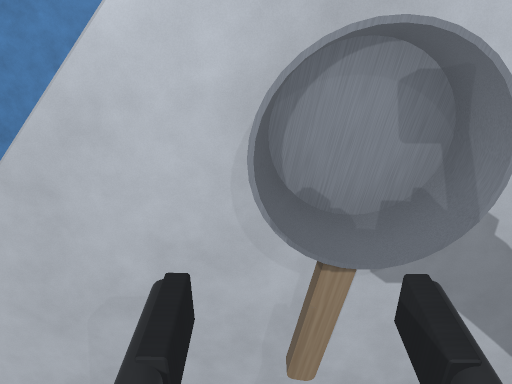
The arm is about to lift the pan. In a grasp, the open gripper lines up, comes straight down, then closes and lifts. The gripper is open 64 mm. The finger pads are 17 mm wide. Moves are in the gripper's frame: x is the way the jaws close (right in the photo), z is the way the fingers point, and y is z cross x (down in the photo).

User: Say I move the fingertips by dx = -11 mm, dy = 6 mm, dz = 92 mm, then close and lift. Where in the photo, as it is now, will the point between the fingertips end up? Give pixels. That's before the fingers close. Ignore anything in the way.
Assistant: (262, 185)

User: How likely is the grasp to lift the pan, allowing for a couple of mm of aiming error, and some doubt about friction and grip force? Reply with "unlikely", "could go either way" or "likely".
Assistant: unlikely
